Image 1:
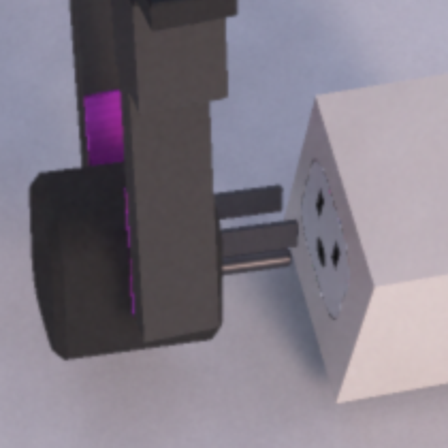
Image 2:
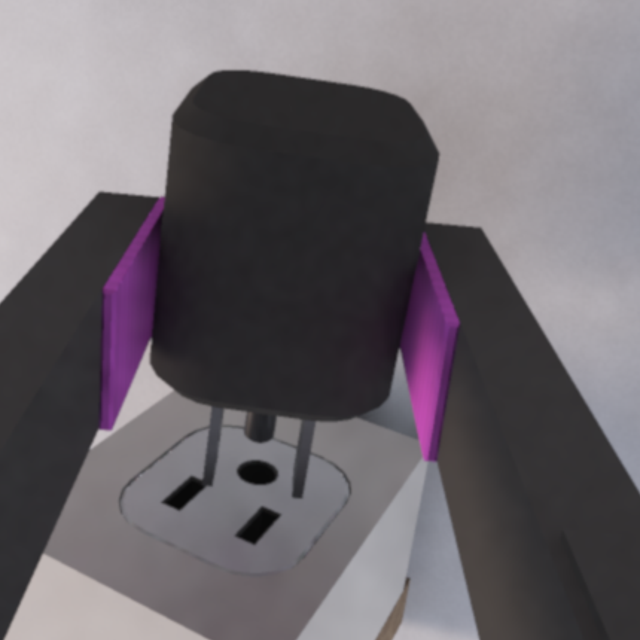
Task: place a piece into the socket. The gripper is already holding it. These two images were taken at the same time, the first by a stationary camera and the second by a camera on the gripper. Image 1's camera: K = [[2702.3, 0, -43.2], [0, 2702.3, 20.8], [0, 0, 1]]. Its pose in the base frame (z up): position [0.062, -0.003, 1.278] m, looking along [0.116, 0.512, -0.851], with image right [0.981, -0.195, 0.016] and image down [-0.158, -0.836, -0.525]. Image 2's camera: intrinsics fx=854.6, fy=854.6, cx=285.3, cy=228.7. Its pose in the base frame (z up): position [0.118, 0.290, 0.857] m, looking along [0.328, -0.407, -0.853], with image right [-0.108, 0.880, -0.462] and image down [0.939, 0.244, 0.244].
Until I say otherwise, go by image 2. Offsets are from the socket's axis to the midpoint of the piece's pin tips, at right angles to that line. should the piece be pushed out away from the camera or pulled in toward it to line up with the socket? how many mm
pushed out away from the camera, 1.6 mm
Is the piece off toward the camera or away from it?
toward
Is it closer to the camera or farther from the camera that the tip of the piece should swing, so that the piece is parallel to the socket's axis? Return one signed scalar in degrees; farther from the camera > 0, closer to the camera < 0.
-1
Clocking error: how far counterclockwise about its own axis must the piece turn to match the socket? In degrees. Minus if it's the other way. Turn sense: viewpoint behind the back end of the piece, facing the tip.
-26
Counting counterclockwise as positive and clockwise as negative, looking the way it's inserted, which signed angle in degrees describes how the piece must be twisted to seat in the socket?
-26°
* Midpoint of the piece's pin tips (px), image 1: (289, 234)
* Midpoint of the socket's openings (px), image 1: (324, 240)
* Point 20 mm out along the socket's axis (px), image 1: (234, 255)
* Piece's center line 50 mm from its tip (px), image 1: (61, 264)
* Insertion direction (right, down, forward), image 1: [0.98, -0.16, 0.12]
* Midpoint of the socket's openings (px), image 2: (239, 491)
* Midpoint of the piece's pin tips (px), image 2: (255, 458)
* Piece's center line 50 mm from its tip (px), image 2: (304, 134)
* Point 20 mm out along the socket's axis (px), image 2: (251, 376)
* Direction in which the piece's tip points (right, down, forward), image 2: [-0.14, 0.93, 0.35]
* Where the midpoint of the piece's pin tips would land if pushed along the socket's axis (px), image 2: (251, 499)
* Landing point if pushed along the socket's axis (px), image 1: (321, 228)
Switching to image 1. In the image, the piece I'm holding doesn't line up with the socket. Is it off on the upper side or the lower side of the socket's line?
upper
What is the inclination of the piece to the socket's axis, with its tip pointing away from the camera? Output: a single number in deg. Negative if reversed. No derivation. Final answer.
-1
